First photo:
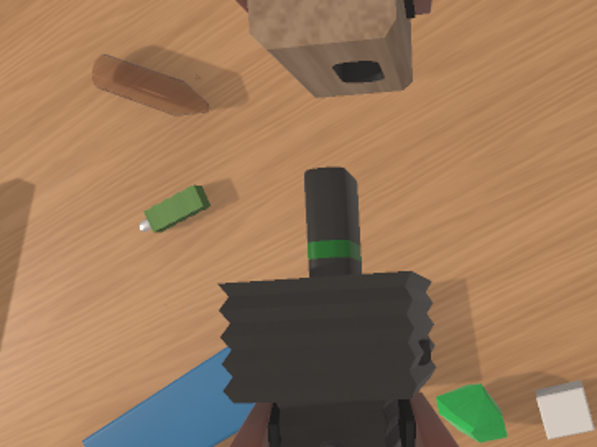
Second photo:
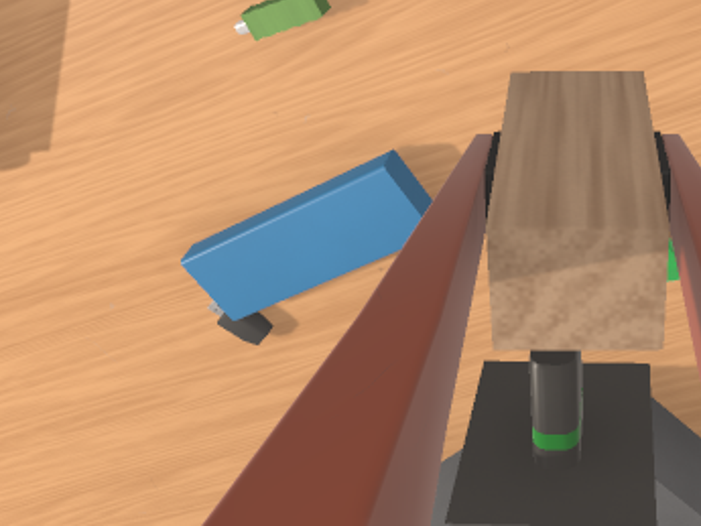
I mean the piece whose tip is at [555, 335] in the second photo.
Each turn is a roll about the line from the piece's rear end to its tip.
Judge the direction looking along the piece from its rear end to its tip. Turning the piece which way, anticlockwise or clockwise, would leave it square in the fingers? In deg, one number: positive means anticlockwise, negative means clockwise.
-13

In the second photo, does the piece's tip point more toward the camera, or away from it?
Toward

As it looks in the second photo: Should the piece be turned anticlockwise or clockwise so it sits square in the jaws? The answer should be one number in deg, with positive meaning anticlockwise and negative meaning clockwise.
13

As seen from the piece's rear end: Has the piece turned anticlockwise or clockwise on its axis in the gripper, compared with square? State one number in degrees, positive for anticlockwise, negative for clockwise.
13

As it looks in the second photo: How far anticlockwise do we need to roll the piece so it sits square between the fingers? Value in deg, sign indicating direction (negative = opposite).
13
